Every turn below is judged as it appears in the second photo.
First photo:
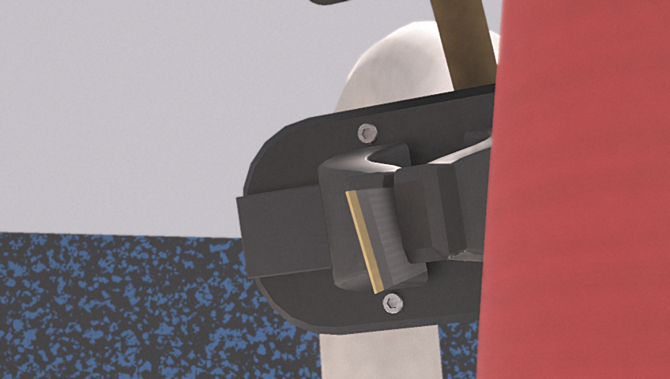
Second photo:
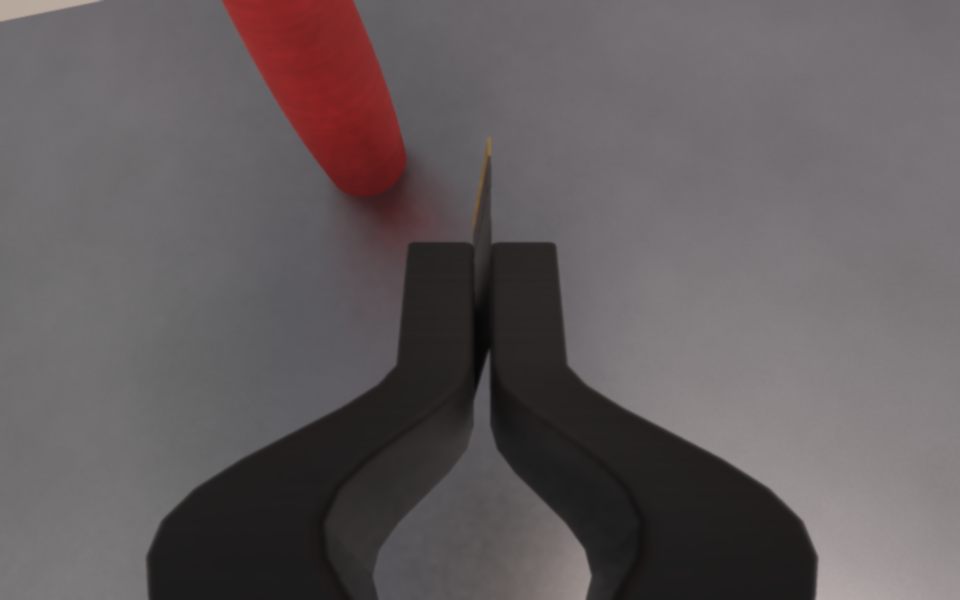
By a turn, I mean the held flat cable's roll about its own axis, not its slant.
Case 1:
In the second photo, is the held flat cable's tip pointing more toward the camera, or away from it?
Away
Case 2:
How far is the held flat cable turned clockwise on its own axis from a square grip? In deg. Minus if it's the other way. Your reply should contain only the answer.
8
